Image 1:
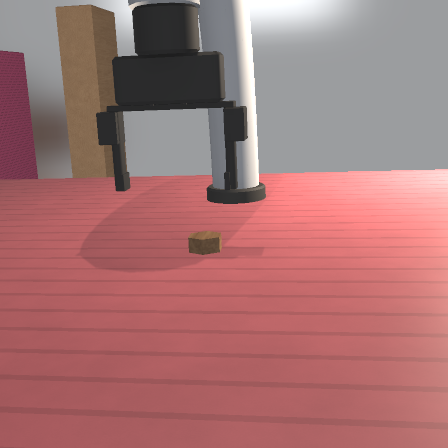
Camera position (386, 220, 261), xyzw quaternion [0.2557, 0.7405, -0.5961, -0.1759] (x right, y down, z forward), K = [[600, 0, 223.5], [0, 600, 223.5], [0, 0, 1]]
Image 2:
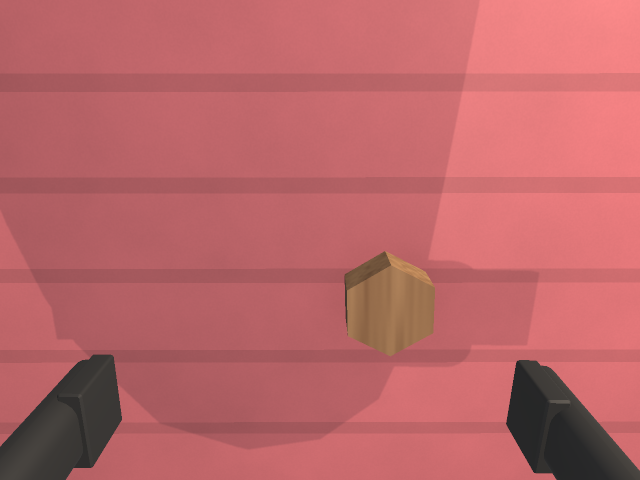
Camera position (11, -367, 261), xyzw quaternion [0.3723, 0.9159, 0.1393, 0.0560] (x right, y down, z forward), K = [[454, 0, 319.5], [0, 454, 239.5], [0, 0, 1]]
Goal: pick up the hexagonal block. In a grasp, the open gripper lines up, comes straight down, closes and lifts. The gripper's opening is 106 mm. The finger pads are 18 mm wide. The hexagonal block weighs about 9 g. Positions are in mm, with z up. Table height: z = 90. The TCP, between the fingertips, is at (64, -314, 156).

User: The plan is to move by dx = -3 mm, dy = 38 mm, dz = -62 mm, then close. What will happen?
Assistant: A finger catches its edge, and pushes it aside.
